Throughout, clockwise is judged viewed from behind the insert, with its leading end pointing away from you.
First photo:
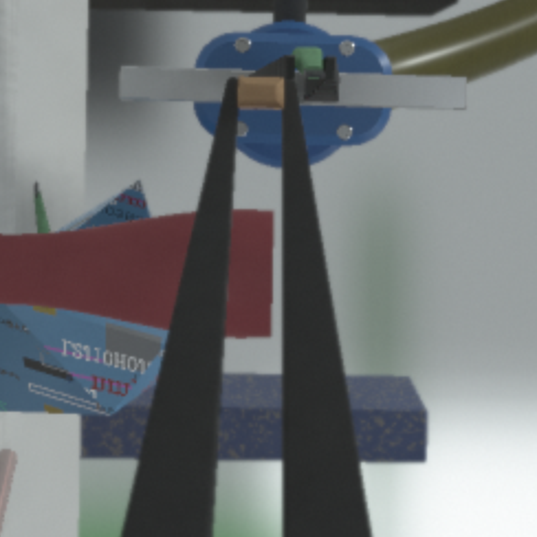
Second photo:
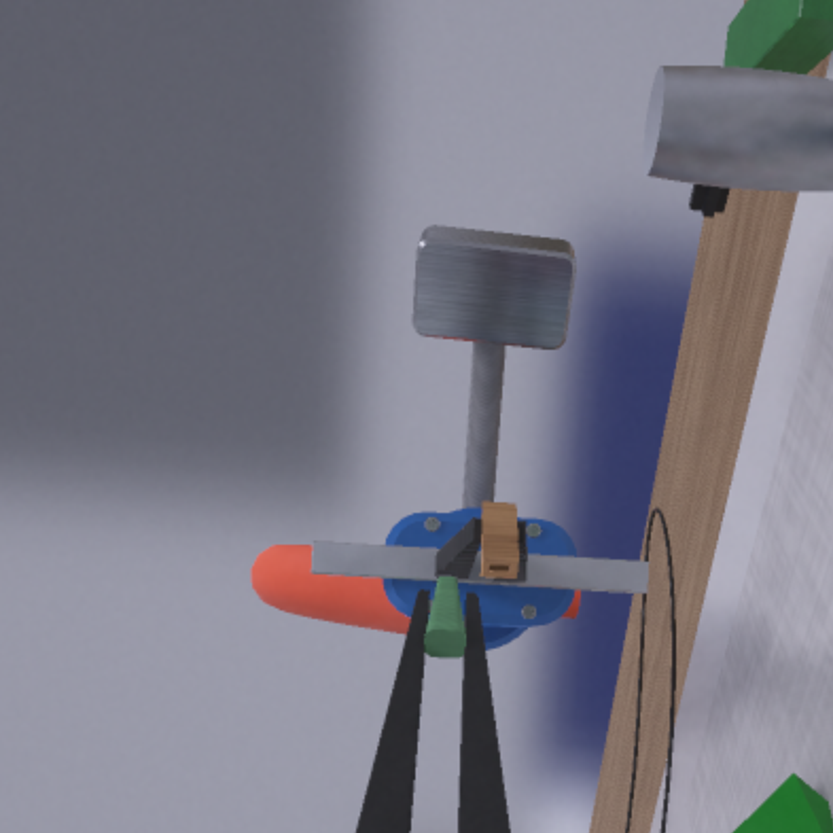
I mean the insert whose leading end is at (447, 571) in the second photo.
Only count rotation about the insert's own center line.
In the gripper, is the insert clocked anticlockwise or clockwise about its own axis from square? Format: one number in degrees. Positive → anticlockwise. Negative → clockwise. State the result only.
-0.4
